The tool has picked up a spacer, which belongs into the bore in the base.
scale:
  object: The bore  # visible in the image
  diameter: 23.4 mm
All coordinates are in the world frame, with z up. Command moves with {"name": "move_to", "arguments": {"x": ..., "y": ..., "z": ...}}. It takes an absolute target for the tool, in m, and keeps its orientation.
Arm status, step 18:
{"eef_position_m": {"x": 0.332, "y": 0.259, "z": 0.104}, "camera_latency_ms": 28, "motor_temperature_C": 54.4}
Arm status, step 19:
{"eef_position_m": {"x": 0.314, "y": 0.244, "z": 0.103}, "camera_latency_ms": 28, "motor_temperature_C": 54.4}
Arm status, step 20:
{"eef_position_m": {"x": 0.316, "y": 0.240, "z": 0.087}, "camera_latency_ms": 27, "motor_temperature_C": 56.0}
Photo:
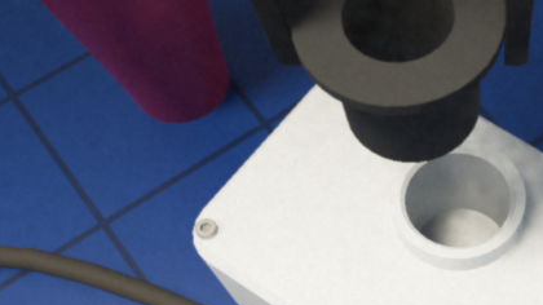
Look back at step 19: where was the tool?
{"x": 0.314, "y": 0.244, "z": 0.103}
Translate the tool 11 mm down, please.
{"name": "move_to", "arguments": {"x": 0.316, "y": 0.240, "z": 0.076}}
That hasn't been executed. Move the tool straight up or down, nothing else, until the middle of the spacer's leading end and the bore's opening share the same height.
{"name": "move_to", "arguments": {"x": 0.316, "y": 0.240, "z": 0.049}}
